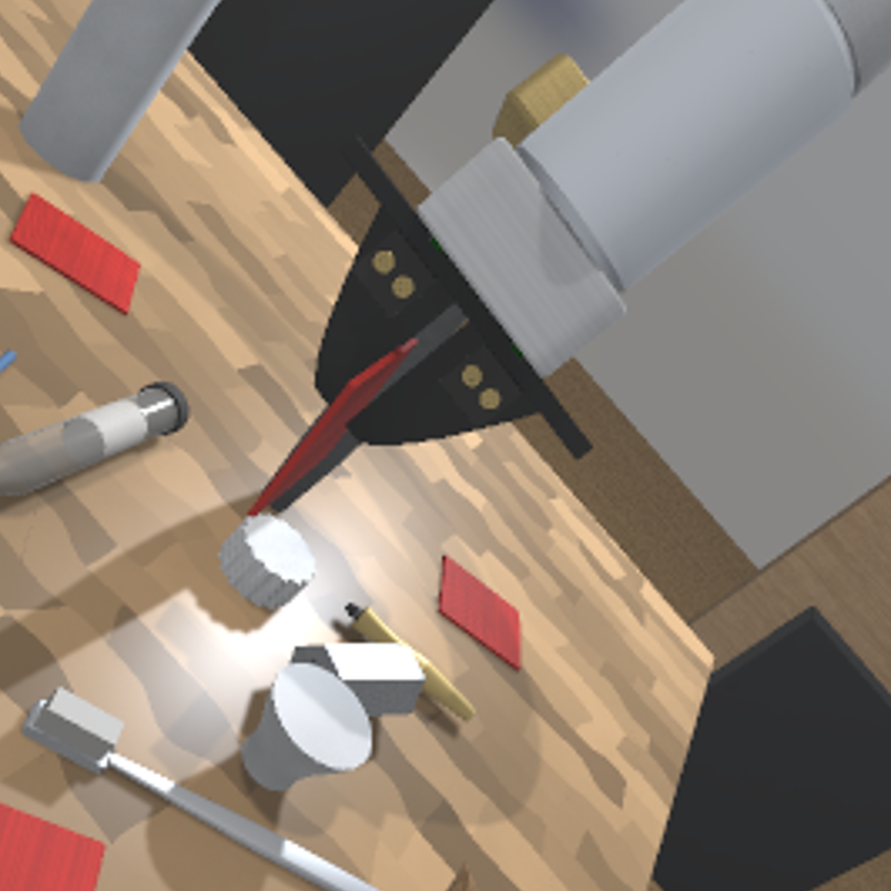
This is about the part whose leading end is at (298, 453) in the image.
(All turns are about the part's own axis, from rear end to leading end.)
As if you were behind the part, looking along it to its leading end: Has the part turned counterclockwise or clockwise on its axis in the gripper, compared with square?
clockwise
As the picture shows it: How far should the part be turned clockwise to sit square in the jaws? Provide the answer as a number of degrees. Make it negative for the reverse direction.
+11
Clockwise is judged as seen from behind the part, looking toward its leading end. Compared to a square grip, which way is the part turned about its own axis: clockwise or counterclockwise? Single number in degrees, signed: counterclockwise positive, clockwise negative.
-11
